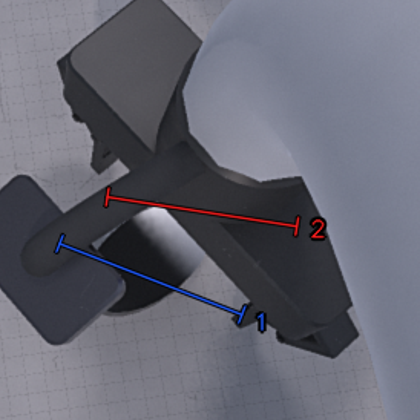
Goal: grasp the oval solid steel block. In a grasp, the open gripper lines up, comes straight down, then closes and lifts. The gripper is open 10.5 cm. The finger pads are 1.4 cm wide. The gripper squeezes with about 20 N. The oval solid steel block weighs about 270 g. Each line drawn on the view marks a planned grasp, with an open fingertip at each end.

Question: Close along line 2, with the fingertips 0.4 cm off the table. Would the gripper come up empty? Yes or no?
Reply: Yes
